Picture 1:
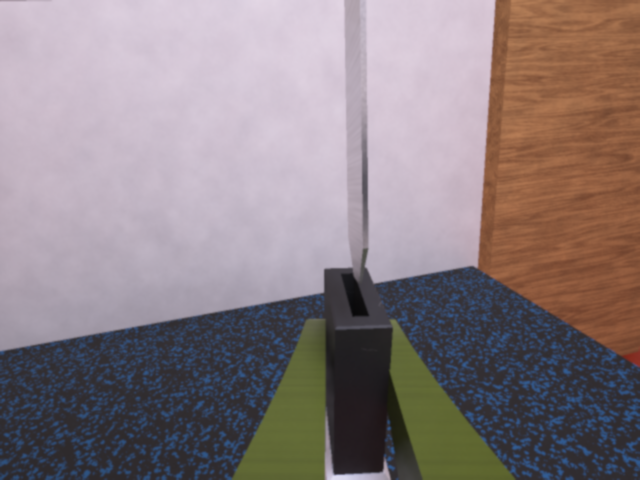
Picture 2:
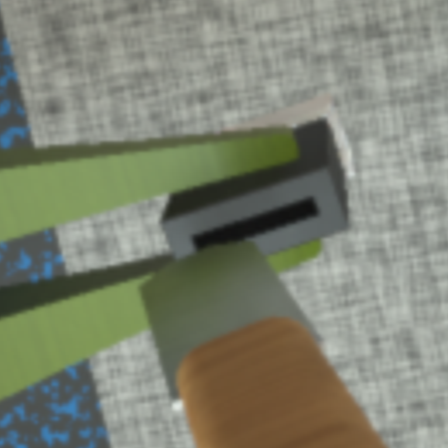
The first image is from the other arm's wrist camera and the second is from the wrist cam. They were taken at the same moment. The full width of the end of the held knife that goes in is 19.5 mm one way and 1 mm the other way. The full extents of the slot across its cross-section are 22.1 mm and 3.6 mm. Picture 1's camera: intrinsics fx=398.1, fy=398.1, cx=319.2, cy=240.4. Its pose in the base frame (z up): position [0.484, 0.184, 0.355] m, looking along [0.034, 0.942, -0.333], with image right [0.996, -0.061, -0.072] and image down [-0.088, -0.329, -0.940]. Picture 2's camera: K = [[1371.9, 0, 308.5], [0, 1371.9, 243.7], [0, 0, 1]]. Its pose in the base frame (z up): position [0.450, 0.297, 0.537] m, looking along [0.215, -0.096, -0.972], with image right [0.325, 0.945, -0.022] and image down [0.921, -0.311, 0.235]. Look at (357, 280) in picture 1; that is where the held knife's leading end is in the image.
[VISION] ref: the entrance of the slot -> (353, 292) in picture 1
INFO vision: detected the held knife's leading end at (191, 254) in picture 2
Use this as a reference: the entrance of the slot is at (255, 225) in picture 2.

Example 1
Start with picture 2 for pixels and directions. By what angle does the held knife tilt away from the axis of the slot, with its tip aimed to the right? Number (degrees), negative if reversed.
-10
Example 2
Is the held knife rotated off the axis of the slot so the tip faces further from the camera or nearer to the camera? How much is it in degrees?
7 degrees further
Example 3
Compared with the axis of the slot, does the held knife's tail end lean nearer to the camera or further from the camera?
nearer
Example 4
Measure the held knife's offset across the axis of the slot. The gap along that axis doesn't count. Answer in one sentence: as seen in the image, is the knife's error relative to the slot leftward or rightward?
Its error is leftward.
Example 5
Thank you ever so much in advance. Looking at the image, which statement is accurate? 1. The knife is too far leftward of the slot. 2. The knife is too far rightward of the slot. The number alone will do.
1
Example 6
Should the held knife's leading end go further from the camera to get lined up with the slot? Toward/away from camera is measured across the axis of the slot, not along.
no
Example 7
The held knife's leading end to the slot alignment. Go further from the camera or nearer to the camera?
nearer
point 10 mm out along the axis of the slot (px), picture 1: (354, 252)
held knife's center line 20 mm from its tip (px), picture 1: (356, 180)
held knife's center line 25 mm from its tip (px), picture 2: (210, 293)
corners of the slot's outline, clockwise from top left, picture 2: (189, 236), (313, 195), (320, 215), (197, 255)
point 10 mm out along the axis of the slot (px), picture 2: (252, 243)
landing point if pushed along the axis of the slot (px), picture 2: (195, 240)
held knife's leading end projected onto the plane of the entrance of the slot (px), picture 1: (356, 314)
